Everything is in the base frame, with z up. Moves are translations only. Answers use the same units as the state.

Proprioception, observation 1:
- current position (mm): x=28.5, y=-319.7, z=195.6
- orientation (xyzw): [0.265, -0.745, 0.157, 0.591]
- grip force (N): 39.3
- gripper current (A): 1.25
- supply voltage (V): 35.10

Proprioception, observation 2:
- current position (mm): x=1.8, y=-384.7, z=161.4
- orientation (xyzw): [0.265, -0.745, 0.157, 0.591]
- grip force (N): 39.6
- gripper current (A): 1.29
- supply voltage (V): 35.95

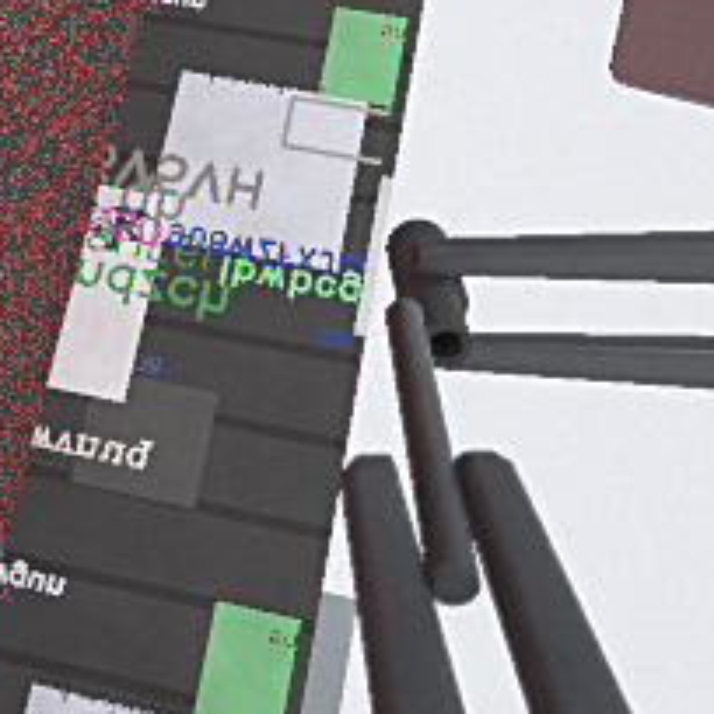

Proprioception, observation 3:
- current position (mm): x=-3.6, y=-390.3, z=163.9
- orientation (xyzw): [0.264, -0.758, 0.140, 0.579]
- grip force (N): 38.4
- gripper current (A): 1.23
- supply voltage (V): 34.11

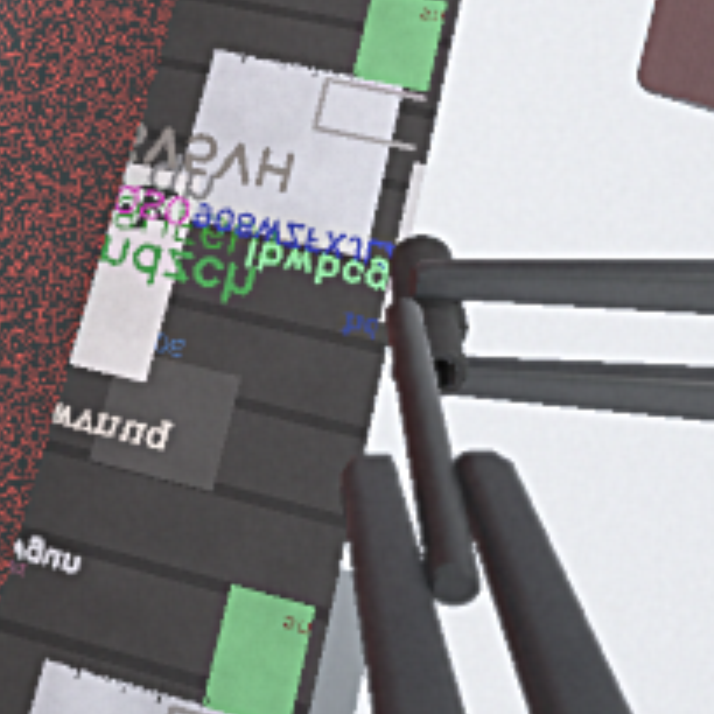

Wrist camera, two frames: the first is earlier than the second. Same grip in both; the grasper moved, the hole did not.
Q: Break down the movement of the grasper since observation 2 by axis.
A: x=-5.4, y=-5.6, z=2.5
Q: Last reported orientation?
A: [0.264, -0.758, 0.140, 0.579]
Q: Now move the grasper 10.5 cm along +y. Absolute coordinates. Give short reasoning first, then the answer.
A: Now at x=-3.6, y=-390.3, z=163.9
Move by x=0.0, y=105.0, z=0.0
x: -3.6 + 0.0 = -3.6
y: -390.3 + 105.0 = -285.3
z: 163.9 + 0.0 = 163.9
Final answer: x=-3.6, y=-285.3, z=163.9
